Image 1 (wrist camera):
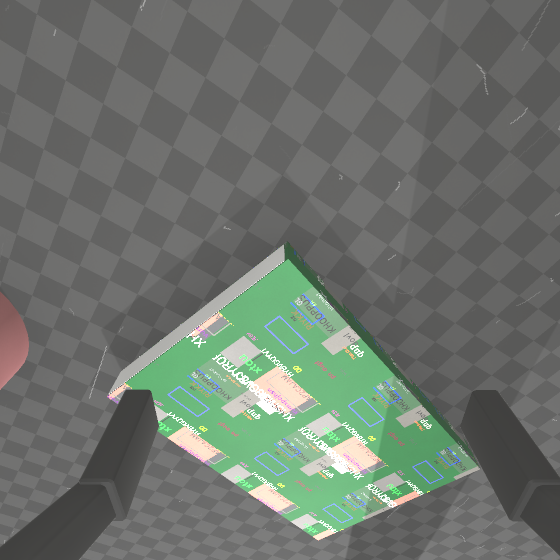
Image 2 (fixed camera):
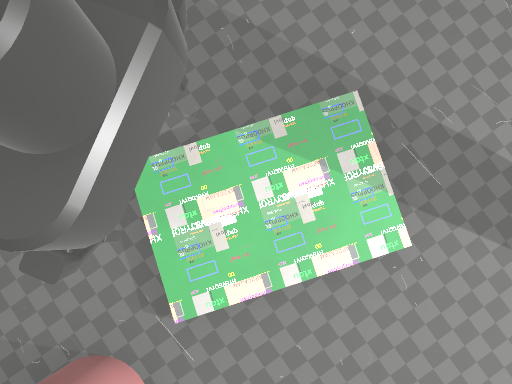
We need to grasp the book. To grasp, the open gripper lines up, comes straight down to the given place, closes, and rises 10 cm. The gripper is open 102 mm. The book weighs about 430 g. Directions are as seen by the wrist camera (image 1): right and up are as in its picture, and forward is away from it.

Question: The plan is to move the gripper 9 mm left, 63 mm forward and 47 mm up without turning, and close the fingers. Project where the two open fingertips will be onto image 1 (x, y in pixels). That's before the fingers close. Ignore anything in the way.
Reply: (181, 271) and (383, 271)

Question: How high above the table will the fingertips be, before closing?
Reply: 5 mm

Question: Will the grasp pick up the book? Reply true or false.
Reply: false

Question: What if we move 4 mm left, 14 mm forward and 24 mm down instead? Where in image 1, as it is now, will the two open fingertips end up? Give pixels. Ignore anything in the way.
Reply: (158, 460) and (436, 461)

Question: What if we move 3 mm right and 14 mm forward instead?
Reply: (177, 395) and (455, 395)

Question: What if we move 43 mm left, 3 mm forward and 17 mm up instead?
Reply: (32, 354) and (334, 354)
